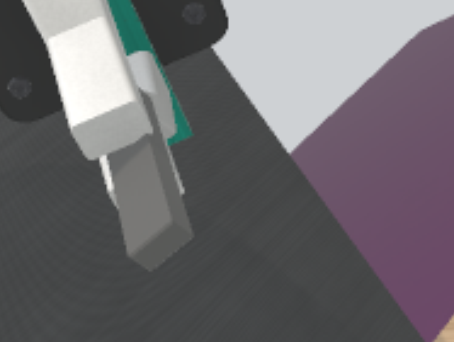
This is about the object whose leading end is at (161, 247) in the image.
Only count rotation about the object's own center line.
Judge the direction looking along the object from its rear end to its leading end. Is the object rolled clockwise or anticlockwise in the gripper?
Clockwise
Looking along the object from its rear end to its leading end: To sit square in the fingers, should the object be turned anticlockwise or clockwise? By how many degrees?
21° anticlockwise
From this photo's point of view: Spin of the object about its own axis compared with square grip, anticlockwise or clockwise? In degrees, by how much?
21° anticlockwise
